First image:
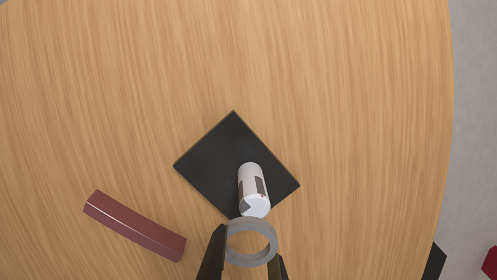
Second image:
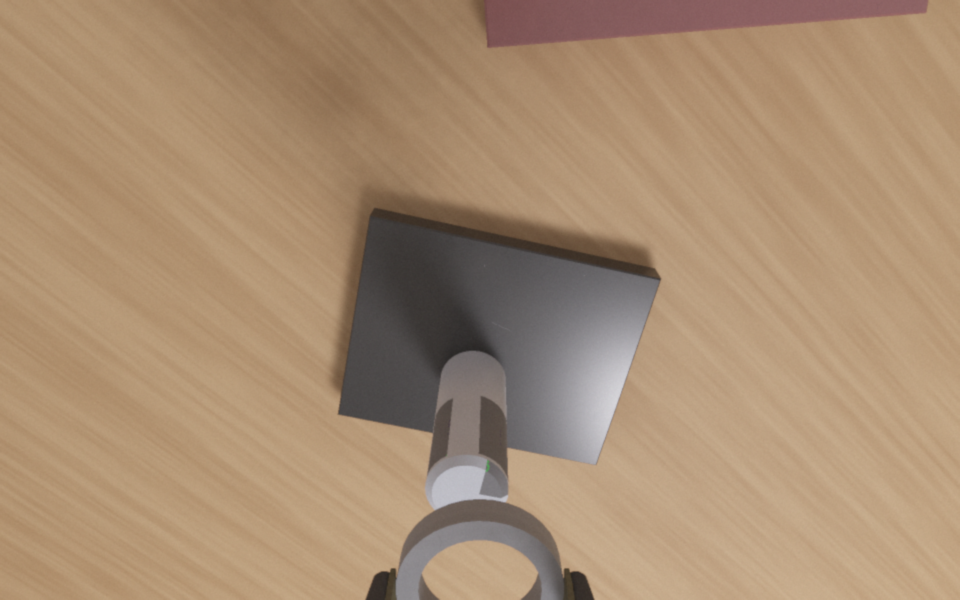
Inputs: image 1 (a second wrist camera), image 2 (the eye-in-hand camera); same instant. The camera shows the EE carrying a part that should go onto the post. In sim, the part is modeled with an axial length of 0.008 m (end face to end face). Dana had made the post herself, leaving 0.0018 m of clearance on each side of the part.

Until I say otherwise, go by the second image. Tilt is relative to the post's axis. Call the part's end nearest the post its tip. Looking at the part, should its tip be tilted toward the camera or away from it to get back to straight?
toward

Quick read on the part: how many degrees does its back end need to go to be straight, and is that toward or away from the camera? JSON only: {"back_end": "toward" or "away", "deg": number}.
{"back_end": "away", "deg": 3.7}

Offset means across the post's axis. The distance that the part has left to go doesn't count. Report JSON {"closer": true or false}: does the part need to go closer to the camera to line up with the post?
{"closer": false}

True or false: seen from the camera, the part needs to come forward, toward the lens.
False

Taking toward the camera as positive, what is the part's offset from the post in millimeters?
6 mm

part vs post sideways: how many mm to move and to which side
4 mm, left

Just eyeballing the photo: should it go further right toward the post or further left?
It should go further left.
